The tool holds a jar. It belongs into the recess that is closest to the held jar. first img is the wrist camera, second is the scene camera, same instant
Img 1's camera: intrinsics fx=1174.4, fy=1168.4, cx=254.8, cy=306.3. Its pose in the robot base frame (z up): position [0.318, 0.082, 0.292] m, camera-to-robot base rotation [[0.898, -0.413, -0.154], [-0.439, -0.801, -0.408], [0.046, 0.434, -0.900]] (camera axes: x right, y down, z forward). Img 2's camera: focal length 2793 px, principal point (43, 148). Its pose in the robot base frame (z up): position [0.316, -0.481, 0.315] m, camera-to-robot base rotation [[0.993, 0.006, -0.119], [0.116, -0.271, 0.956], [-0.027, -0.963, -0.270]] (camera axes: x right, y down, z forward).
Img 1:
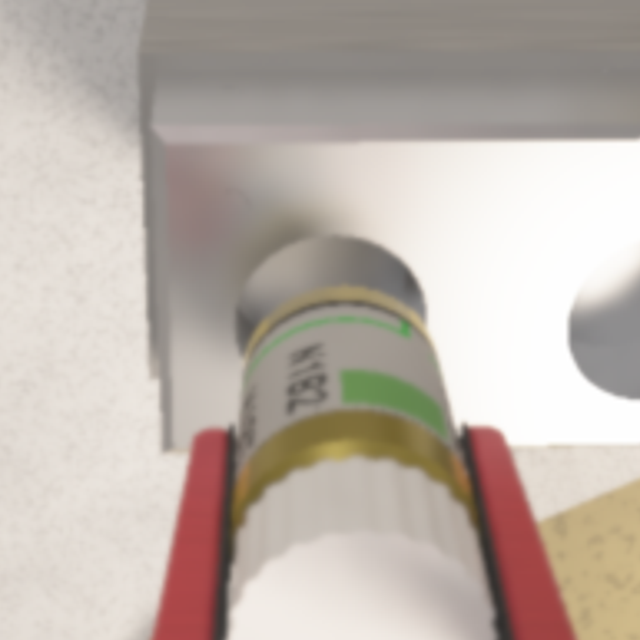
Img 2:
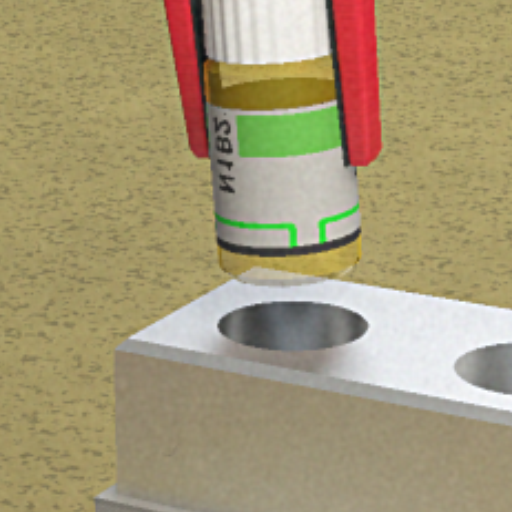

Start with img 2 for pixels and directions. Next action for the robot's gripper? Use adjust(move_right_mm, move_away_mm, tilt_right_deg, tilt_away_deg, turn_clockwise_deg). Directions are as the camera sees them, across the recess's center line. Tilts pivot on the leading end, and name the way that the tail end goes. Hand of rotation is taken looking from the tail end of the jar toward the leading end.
adjust(0.3, 0.9, 4, -2, 0)
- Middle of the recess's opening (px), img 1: (331, 324)
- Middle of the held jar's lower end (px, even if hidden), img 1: (340, 367)
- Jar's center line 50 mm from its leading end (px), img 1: (360, 616)
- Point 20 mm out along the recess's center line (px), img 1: (347, 394)
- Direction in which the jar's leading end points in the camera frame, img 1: [0.03, -0.43, 0.90]
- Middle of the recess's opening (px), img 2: (292, 325)
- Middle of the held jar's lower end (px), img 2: (290, 269)
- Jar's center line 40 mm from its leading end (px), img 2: (275, 55)
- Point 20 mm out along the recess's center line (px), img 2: (292, 221)
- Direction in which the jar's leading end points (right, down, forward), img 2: [0.09, 0.97, 0.23]
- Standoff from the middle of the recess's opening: 11.1 mm
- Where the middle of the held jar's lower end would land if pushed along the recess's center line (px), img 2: (291, 326)
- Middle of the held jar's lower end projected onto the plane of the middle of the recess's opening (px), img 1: (332, 330)
